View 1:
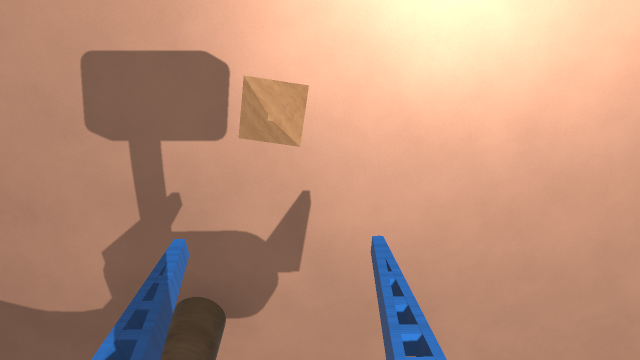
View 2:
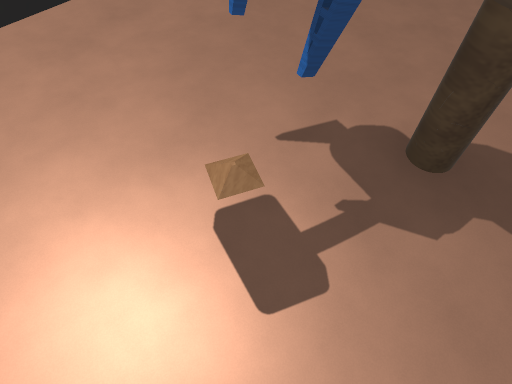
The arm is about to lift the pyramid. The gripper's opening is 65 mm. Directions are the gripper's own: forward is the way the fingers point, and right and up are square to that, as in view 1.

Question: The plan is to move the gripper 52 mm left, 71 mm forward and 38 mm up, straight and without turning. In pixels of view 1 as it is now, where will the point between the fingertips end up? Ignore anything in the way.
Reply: [162, 64]

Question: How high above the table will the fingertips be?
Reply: 24 mm

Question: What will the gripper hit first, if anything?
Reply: Nothing

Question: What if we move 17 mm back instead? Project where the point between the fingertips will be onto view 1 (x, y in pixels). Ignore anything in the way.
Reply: [276, 284]

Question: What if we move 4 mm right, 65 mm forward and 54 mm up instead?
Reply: [290, 30]

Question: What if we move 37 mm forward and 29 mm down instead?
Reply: [287, 230]
